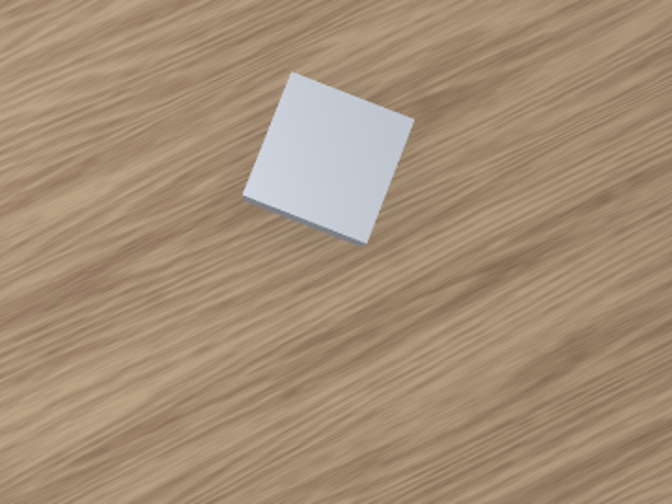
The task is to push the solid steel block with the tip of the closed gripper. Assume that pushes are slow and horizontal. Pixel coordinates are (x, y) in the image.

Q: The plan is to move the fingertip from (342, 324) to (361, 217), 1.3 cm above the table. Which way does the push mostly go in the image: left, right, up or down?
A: up

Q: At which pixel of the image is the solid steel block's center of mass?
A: (326, 161)

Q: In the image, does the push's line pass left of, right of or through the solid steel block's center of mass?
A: Right of it

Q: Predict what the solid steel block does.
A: It slides, and turns counterclockwise by about 25° (seen from above).
